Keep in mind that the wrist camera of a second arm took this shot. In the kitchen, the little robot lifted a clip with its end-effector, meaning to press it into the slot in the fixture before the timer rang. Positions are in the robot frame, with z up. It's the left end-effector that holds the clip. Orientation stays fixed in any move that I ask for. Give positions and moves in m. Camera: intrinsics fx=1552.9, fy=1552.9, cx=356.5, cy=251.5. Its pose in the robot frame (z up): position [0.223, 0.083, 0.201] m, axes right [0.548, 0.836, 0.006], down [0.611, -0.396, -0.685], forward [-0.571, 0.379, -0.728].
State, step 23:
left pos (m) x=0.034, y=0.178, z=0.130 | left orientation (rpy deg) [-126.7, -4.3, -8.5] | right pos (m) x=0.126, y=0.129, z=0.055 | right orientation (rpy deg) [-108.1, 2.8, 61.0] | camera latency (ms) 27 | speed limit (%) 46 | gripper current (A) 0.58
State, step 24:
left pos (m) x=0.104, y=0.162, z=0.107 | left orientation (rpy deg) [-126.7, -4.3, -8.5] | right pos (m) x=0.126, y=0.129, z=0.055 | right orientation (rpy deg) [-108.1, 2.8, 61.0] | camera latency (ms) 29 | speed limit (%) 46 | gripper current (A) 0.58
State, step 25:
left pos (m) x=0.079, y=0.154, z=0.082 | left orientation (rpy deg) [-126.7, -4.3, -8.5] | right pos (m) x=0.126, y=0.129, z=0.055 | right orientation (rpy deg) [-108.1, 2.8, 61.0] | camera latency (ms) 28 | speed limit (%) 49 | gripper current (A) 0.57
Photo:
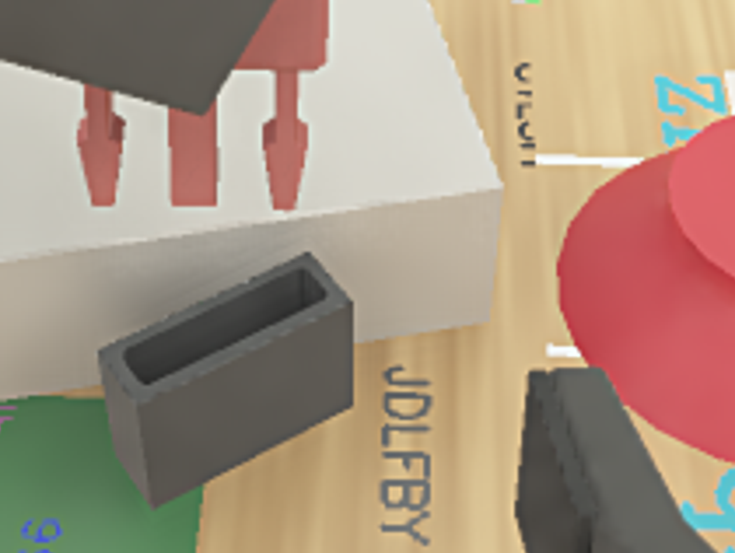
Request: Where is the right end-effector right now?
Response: x=0.126, y=0.129, z=0.055
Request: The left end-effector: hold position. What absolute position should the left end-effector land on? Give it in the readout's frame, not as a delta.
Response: x=0.079, y=0.154, z=0.082
